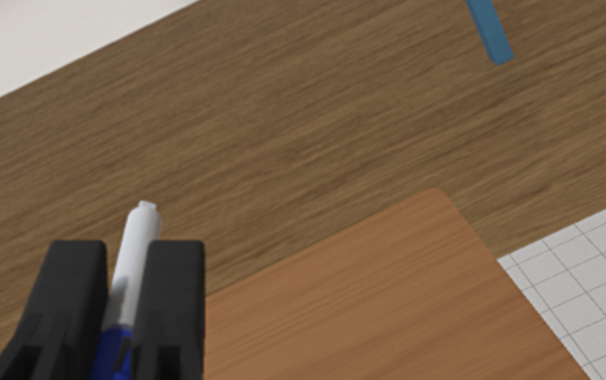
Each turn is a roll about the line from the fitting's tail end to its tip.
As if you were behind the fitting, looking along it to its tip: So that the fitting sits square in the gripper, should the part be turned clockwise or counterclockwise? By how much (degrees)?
counterclockwise, 18°

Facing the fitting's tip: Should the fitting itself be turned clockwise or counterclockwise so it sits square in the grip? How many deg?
clockwise, 18°
